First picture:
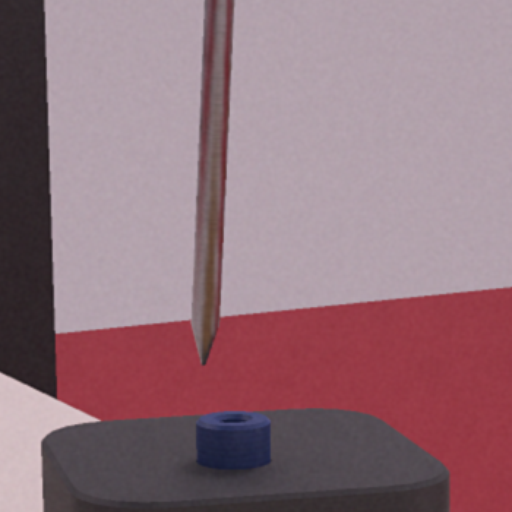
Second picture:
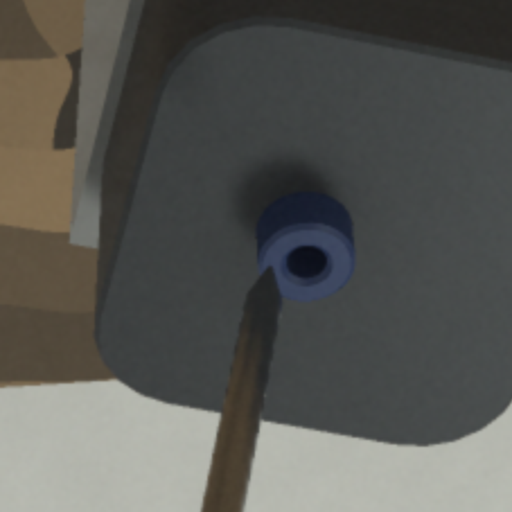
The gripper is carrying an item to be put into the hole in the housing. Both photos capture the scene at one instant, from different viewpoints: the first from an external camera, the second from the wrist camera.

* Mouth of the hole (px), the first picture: (233, 418)
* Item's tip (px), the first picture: (203, 364)
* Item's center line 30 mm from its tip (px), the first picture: (216, 75)
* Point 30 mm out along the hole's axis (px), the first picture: (229, 134)
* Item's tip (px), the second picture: (270, 267)
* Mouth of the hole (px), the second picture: (306, 265)
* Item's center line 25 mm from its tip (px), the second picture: (227, 483)
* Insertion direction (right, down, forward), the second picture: [0.05, -0.70, 0.72]
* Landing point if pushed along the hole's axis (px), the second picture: (267, 215)
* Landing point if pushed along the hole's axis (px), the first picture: (204, 429)
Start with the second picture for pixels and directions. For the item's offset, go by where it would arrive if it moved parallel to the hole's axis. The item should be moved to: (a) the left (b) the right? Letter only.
b
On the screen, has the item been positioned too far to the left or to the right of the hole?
It has been positioned too far to the left.
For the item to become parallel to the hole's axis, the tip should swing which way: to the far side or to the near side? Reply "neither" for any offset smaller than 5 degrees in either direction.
neither
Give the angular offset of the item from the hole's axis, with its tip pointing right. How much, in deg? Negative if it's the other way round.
8
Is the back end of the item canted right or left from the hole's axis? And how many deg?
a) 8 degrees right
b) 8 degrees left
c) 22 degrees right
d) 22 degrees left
b
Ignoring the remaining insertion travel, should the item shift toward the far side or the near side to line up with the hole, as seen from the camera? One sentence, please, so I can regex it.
It should shift toward the far side.
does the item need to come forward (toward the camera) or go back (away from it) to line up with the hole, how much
back, 5.3 mm
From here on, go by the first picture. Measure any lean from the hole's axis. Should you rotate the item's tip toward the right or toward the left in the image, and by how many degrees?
Toward the right, 3°
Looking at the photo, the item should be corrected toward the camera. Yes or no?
No
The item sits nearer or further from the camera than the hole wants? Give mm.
Nearer, 5.2 mm.
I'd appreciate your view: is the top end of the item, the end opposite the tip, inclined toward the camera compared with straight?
Yes
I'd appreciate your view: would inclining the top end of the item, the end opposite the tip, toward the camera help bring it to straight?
No
